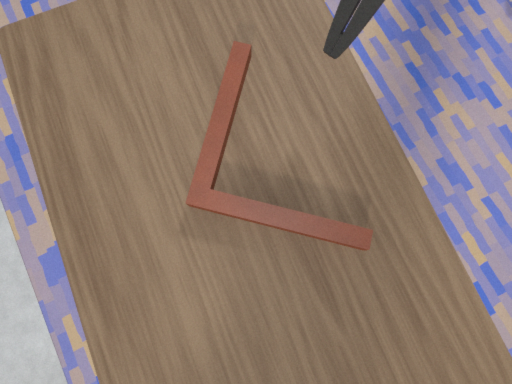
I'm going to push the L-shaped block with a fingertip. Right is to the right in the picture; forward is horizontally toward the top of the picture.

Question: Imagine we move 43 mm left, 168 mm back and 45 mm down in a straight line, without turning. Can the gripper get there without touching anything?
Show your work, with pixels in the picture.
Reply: Path of the gripper's tip: (330, 54) to (276, 264)
Height above the table: 54 mm to 9 mm
After 134 mm, a finger hits the L-shaped block at (292, 211).
Answer: No.
